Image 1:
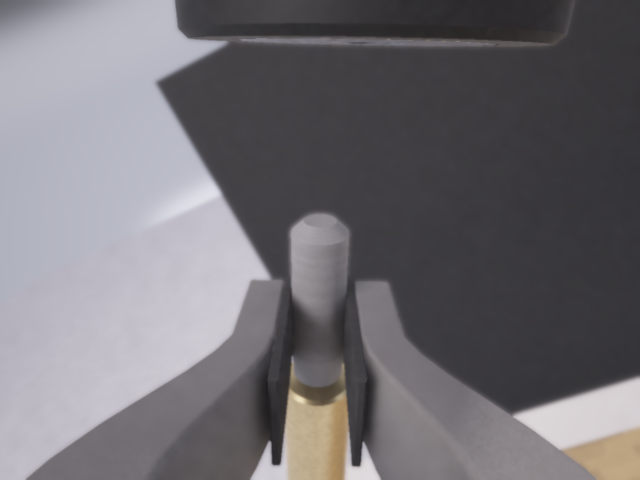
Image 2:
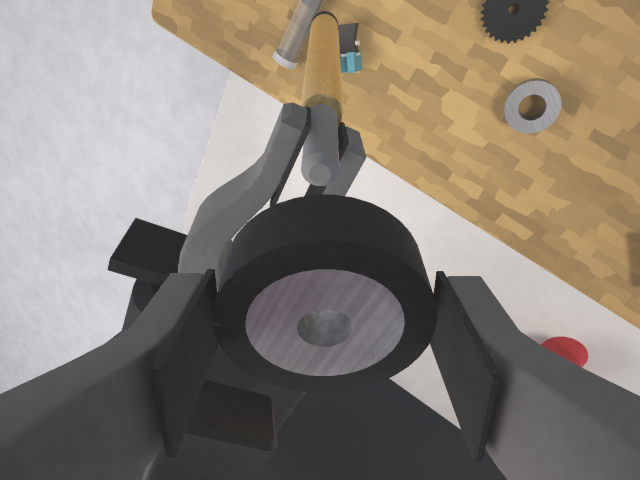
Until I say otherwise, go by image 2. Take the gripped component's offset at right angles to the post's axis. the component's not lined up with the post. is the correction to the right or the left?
to the left

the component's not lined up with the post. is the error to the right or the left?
to the right

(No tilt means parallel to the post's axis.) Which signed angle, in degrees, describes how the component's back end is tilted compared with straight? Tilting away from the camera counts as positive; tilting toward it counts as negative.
-3°

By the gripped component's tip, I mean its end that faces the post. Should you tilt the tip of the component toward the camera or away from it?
toward

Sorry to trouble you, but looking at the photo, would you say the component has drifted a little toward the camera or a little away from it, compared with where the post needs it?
away

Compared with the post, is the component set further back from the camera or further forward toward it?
Further back

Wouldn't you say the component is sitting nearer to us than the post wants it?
No
